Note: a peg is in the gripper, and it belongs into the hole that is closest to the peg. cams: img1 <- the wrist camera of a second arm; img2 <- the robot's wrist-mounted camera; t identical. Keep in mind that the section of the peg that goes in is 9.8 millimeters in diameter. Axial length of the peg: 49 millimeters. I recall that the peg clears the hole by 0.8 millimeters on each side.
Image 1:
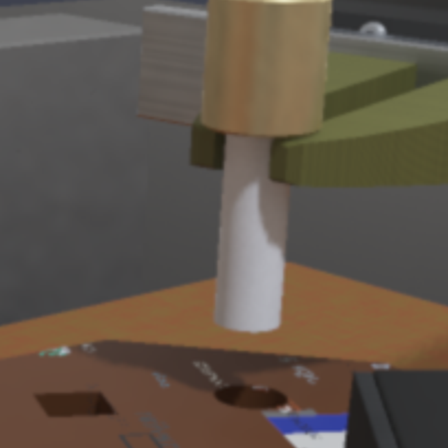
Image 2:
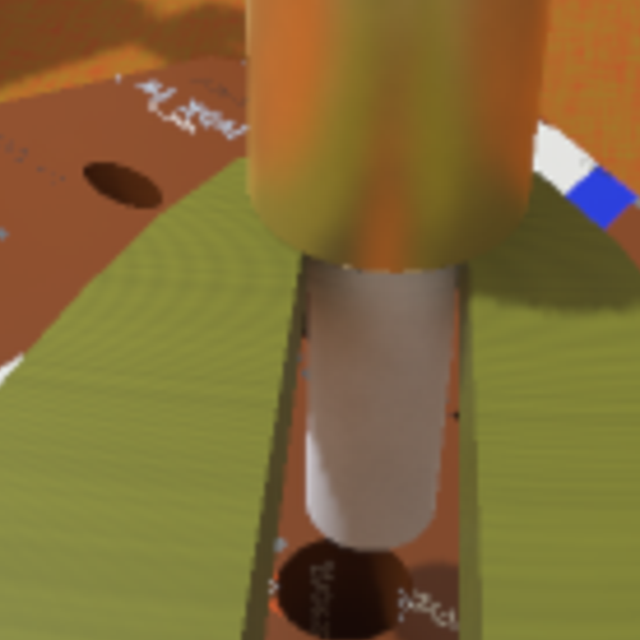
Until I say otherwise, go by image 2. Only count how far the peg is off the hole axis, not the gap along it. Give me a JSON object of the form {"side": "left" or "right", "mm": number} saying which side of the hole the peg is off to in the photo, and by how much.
{"side": "right", "mm": 2}

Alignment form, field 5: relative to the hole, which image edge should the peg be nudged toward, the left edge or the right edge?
Left edge
